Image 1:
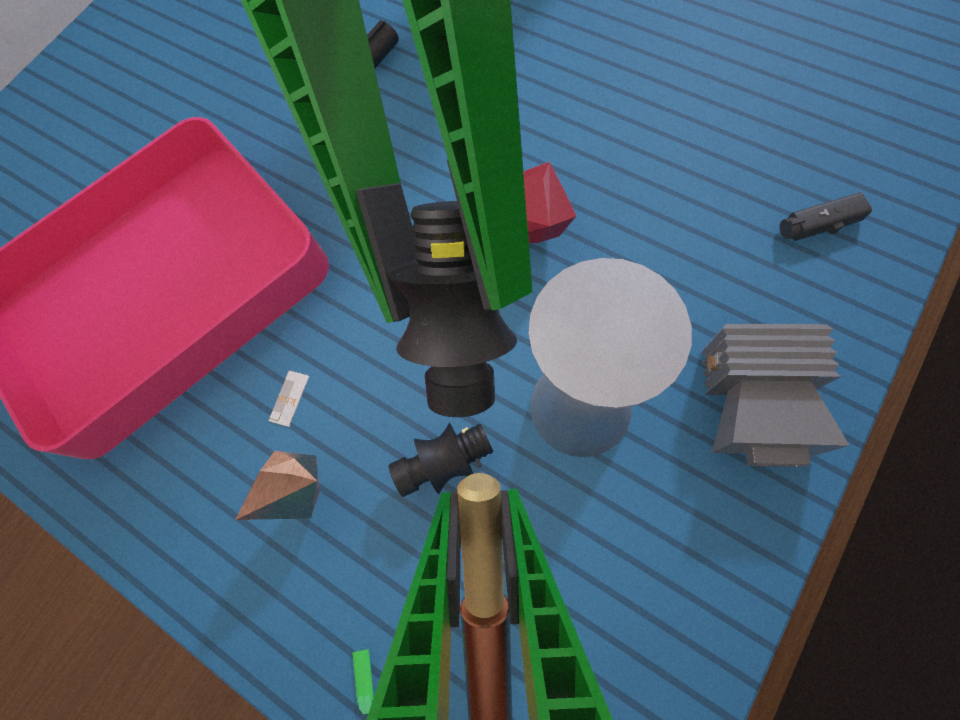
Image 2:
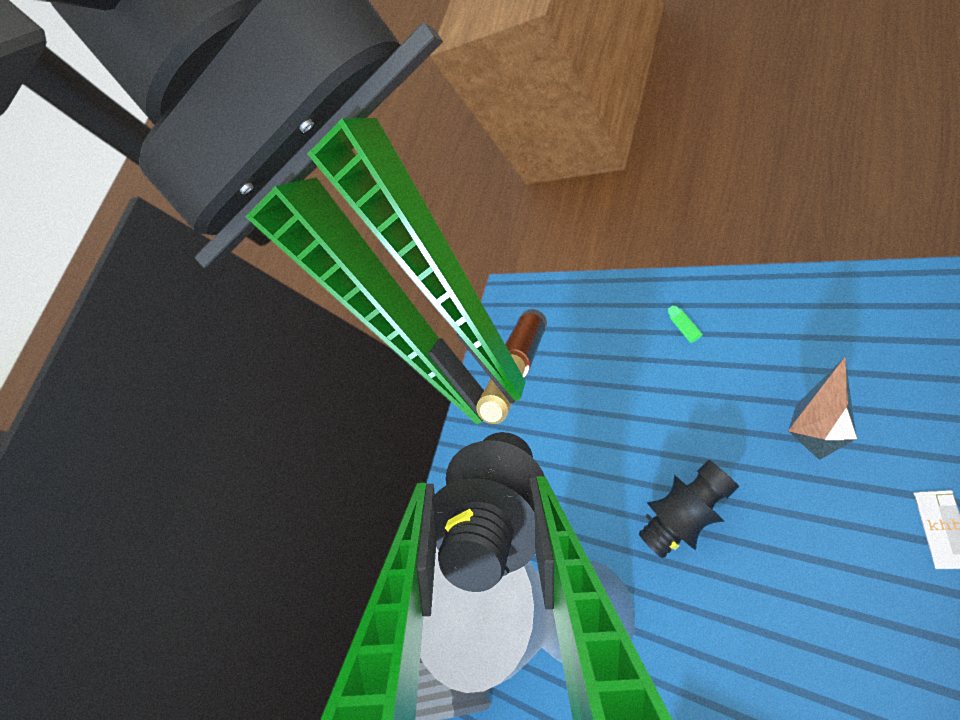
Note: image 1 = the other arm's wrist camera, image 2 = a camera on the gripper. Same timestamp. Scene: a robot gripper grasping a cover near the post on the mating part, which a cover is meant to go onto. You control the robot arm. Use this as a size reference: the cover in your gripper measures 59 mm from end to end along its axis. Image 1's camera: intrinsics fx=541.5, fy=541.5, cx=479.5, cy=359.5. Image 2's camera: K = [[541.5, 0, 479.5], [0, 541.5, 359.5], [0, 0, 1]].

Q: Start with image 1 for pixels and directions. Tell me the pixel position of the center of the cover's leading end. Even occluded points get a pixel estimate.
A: (461, 401)

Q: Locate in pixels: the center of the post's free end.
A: (478, 482)

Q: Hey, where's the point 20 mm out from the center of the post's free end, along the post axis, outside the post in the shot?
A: (475, 425)

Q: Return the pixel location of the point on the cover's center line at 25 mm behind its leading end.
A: (455, 324)

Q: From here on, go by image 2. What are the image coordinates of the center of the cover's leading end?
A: (505, 456)

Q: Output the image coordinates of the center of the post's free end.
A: (491, 411)

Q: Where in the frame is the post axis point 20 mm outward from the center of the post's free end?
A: (480, 435)

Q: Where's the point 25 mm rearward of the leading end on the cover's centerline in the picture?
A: (492, 495)

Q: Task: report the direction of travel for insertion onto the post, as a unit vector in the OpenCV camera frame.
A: [0.23, -0.36, 0.90]

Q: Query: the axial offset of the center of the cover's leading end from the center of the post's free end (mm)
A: 22.2 mm

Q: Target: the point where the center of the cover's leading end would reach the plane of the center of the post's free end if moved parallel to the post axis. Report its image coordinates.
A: (515, 428)

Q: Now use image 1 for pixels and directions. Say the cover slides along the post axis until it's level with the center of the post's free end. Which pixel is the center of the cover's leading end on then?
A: (465, 461)

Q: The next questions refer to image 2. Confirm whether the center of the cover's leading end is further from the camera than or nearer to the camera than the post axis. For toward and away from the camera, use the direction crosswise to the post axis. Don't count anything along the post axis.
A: further

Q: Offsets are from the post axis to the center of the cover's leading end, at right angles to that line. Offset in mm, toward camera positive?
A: -2.8 mm

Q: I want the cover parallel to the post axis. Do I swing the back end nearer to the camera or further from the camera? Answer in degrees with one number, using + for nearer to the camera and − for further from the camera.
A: -1

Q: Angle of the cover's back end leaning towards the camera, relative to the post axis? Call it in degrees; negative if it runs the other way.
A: 1

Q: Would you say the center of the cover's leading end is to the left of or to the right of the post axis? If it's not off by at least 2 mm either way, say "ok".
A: right

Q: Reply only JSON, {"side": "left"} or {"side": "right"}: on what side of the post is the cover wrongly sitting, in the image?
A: {"side": "right"}

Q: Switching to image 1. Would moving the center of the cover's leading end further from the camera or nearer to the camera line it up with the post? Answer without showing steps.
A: nearer

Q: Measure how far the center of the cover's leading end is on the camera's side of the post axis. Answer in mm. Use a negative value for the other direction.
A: -11.5
